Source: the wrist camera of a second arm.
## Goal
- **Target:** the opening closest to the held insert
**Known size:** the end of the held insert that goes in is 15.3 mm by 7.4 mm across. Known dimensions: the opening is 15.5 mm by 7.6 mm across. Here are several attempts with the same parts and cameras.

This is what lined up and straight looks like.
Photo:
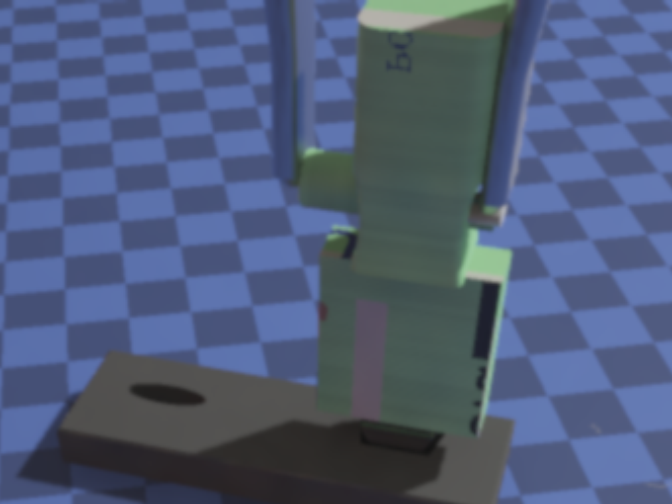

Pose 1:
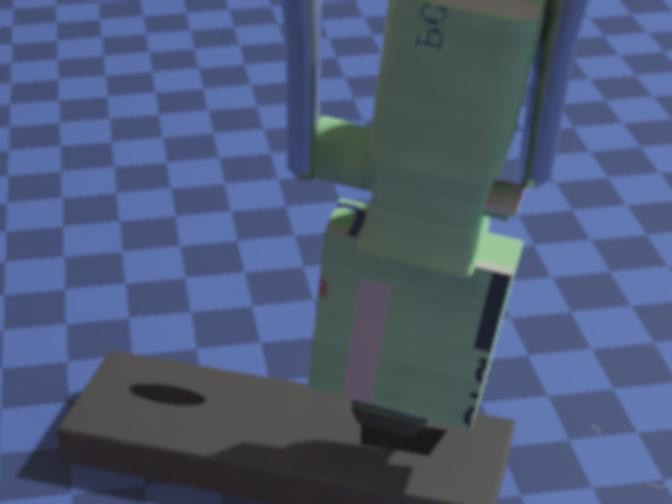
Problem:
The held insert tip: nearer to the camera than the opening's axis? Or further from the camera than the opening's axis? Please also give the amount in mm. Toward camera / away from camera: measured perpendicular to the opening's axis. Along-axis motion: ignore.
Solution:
Nearer, 2.3 mm
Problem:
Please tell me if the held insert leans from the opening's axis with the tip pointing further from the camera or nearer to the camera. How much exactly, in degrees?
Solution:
Further, 2°
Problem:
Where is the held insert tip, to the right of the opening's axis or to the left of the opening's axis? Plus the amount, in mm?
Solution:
Left, 1.9 mm
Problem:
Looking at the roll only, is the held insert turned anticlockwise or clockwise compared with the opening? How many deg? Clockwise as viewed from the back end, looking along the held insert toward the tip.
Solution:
Clockwise, 1°
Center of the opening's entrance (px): (399, 436)
